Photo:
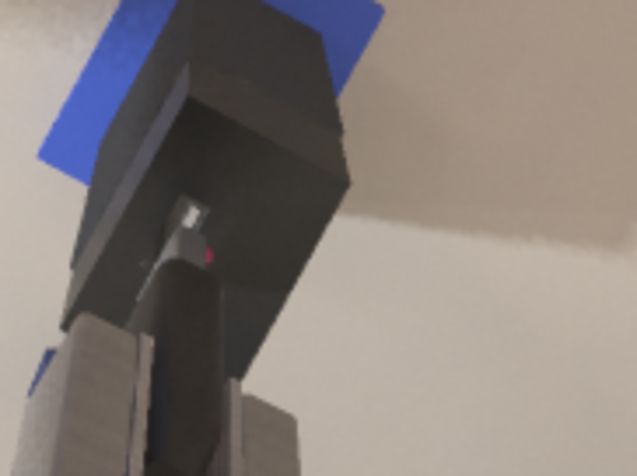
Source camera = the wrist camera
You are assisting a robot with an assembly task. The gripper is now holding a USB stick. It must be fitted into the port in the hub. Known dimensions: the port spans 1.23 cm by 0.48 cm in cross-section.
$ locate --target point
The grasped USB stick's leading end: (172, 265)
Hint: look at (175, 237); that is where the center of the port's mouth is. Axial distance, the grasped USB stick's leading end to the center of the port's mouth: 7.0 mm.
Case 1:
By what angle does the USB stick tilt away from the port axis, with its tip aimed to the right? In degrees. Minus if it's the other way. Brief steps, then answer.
Tip at (172, 265)
30 mm back along its center line: (159, 423)
If it were straight, that would be at (159, 422)
The difference has a component of 0.0 px to the left
At about 8.82 px/mm, that's 0.0 / 8.82 = 0.0 mm
Its tail end leans asin(0.0 / 30) = 0° that way
Answer: 0

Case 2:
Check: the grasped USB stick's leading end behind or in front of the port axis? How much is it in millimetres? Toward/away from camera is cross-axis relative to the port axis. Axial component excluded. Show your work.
Tip at (172, 265), port at (175, 237)
Gap along the axis ≈ 7.0 mm
Pushed straight in, it lands at (175, 237)
Its miss has a component of 0.1 px away from the viewer
Scale that way ≈ 6.73 px/mm
Offset = 0.1 / 6.73 = 0.0 mm
Answer: 0.0 mm

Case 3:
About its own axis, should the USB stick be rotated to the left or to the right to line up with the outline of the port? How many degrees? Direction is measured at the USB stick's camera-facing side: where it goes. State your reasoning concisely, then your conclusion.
Across its tip, its midline runs from (158, 258) to (186, 273)
Matched to the port, that would run from (158, 258) to (186, 273)
So it's rolled about 0°
Answer: 0°

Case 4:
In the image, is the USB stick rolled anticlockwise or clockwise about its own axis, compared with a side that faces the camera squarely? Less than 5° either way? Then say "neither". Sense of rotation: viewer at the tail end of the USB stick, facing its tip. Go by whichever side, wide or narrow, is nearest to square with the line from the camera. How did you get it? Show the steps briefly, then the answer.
Across its tip, its midline runs from (158, 258) to (186, 273)
Square to the camera, that would run from (156, 264) to (188, 267)
So it's rolled about 24° clockwise
Answer: clockwise

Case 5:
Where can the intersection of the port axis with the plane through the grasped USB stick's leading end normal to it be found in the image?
(172, 265)
